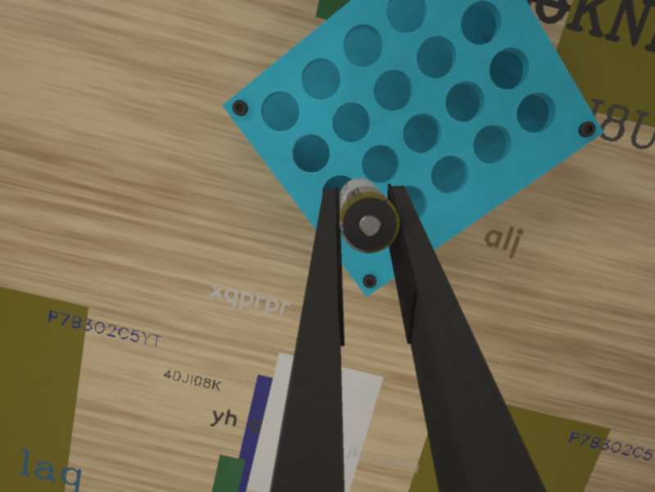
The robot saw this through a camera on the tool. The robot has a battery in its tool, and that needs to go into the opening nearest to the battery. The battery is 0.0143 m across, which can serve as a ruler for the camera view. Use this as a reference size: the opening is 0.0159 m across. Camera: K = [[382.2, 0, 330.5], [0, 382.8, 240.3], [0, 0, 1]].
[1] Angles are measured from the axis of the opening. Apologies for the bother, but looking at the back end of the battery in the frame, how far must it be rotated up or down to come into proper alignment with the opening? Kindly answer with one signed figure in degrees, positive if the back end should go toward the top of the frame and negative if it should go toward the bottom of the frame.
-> +3°
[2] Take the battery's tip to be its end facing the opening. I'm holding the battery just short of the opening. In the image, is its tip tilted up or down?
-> Up
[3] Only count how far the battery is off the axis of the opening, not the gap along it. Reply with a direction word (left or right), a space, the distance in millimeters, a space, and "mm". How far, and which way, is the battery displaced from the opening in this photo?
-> right 6.5 mm
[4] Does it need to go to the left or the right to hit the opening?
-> left
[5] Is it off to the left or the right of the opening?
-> right
